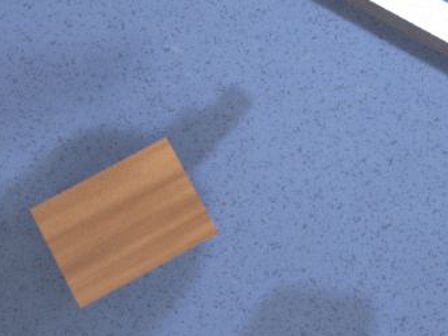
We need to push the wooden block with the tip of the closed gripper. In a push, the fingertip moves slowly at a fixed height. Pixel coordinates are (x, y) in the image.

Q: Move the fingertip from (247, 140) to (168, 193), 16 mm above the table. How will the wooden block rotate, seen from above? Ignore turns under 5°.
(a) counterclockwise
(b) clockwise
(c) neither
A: c
